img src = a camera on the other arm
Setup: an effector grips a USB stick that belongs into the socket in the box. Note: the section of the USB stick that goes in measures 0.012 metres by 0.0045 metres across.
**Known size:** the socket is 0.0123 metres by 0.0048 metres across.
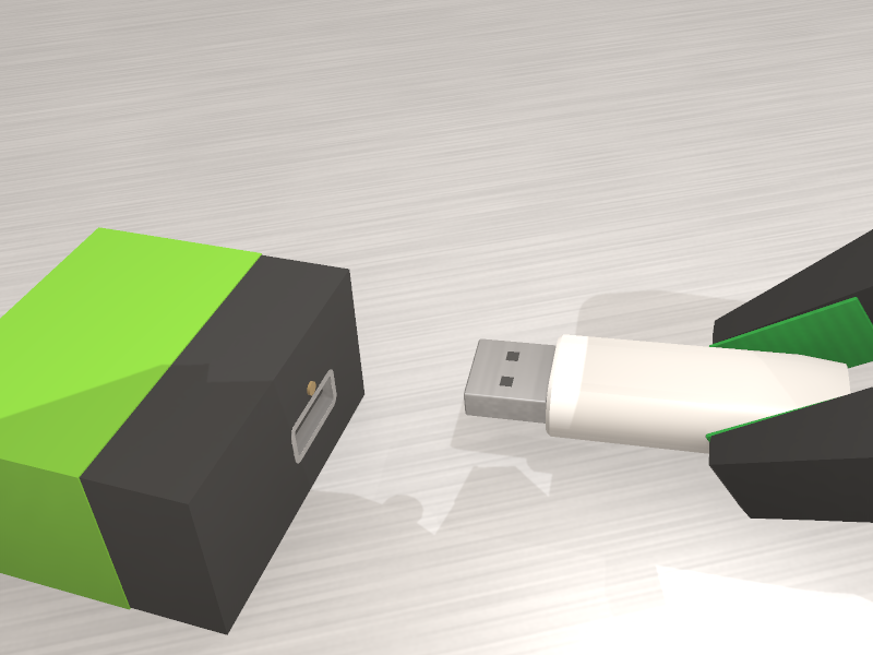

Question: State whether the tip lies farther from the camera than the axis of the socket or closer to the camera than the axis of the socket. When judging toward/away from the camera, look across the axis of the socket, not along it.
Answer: farther
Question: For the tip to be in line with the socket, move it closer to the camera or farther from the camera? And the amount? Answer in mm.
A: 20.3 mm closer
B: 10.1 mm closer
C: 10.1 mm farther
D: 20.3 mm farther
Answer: B
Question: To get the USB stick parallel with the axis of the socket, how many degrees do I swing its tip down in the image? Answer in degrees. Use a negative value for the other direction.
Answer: -5
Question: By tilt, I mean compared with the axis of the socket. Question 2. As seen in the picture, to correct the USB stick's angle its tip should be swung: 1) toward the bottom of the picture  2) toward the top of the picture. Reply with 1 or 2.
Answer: 2
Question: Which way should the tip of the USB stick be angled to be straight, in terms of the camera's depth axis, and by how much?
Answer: Away from the camera, 3°
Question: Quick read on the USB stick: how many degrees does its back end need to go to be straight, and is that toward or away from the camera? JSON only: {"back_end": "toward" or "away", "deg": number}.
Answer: {"back_end": "toward", "deg": 3}
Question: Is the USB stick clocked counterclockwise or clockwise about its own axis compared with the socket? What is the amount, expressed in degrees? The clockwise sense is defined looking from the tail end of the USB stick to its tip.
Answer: counterclockwise, 4°
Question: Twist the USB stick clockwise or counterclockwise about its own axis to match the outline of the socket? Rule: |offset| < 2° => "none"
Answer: clockwise
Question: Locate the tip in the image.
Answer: (472, 376)
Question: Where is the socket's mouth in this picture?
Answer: (314, 415)
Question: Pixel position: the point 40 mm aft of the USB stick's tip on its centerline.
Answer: (754, 403)
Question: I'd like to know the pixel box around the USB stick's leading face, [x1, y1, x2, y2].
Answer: [463, 337, 480, 415]
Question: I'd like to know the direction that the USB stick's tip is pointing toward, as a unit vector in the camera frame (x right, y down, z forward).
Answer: [-0.97, -0.08, 0.23]
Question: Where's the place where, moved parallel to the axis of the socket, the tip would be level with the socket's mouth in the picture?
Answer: (352, 353)
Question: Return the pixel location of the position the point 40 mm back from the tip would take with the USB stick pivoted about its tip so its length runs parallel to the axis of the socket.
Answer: (752, 428)
